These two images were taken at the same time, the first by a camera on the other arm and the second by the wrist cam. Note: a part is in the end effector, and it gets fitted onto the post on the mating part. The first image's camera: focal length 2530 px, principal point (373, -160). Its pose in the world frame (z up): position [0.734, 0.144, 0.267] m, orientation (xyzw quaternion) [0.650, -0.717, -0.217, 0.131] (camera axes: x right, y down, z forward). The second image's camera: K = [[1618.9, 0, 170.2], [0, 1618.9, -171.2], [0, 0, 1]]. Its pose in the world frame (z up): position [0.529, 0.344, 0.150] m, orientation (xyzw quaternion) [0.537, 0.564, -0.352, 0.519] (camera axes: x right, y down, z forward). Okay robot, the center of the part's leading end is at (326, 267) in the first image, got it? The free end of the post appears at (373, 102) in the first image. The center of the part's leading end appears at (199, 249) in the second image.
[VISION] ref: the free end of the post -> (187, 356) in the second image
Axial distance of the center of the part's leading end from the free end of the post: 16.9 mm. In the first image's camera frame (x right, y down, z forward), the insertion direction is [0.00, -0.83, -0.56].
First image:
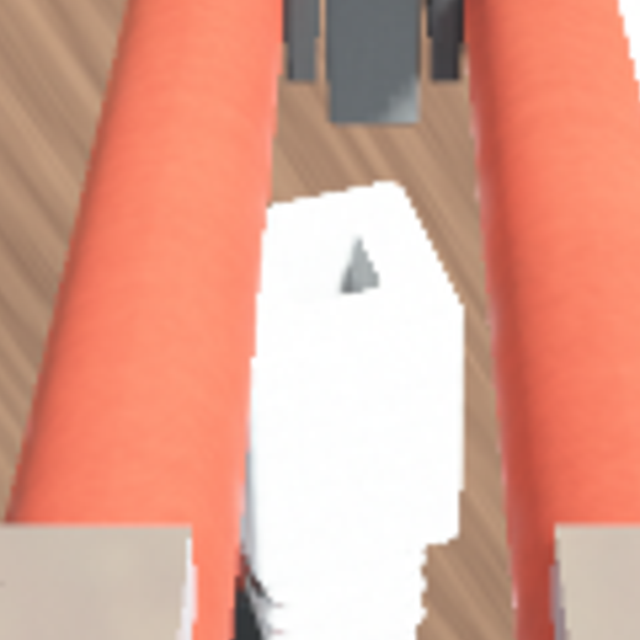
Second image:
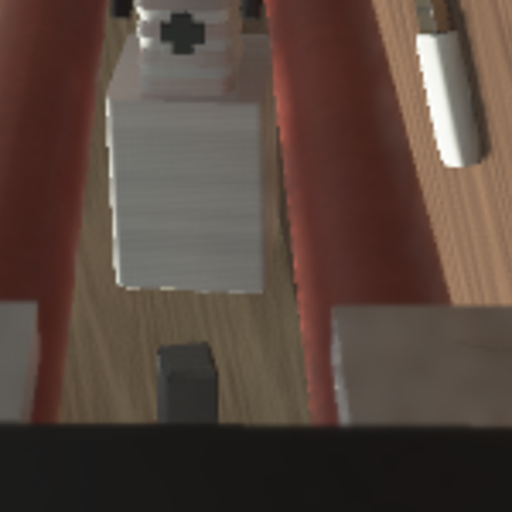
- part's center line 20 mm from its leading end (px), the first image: (330, 456)
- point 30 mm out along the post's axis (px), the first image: (373, 395)
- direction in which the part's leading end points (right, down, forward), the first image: [-0.01, -0.85, -0.53]
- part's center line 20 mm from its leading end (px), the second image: (193, 92)
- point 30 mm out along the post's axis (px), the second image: (188, 132)
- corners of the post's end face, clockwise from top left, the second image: (161, 345), (205, 340), (213, 368), (168, 372)
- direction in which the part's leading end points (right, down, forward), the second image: [0.04, 0.95, 0.31]
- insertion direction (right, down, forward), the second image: [0.00, 0.95, 0.31]
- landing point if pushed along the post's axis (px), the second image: (198, 374)
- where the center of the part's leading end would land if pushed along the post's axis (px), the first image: (323, 95)
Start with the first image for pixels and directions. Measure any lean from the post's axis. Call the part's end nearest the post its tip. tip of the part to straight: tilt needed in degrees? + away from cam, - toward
-2°
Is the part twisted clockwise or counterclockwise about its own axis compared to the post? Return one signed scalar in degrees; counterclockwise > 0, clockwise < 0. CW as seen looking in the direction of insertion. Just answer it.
-17
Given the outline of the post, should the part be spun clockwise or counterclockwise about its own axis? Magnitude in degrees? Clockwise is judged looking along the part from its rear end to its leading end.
17 deg counterclockwise
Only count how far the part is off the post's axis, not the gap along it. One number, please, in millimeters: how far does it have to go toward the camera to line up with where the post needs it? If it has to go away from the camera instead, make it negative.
+0.8 mm
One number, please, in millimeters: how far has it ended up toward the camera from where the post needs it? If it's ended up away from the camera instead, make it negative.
-0.8 mm
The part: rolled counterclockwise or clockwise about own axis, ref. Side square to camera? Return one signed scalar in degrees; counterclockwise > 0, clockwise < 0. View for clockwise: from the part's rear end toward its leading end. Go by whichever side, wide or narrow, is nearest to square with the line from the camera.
-16
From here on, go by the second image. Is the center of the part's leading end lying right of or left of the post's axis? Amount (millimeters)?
1.4 mm right
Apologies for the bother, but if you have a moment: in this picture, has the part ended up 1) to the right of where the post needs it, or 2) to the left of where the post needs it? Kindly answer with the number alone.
1
